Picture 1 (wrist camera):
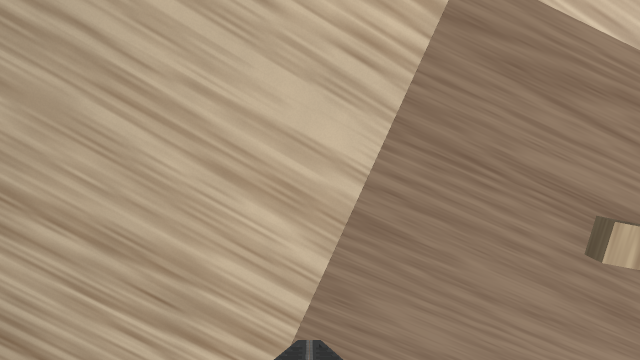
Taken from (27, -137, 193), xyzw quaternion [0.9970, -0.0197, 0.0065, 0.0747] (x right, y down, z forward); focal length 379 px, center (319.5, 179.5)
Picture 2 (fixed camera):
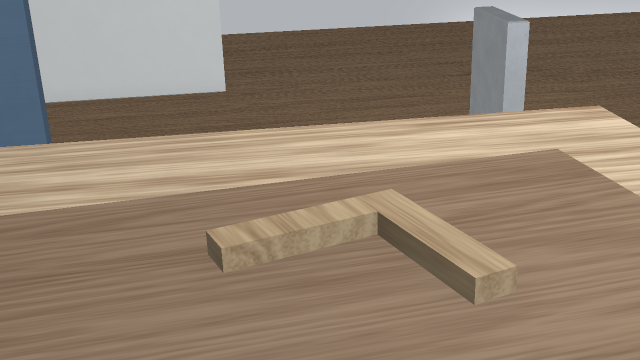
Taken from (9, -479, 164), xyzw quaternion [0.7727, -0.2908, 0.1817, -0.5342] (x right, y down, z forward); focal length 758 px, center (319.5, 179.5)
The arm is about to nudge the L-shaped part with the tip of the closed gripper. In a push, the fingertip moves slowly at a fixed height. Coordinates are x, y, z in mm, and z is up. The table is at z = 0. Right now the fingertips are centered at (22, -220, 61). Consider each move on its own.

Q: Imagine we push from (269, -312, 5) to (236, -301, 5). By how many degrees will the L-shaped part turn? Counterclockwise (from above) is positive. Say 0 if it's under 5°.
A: -17

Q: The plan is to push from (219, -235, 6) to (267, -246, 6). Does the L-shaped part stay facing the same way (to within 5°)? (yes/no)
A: yes

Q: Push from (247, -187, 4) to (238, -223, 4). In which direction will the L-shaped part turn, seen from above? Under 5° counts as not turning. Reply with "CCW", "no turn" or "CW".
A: no turn

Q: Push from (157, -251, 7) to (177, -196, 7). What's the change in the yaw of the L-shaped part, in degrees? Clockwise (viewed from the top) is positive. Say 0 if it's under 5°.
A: 15

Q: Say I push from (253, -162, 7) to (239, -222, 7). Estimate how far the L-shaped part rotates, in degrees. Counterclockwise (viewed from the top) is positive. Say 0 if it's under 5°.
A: 0

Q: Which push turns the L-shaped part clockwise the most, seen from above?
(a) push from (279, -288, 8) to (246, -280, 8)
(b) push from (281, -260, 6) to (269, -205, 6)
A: (a)

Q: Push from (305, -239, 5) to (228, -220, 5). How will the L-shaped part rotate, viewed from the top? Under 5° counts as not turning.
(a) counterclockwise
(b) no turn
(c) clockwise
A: a

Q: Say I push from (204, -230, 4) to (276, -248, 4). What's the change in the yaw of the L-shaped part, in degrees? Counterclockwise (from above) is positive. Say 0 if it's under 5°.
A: 0

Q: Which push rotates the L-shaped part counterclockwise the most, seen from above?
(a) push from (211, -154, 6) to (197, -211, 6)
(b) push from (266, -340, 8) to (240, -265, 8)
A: (a)
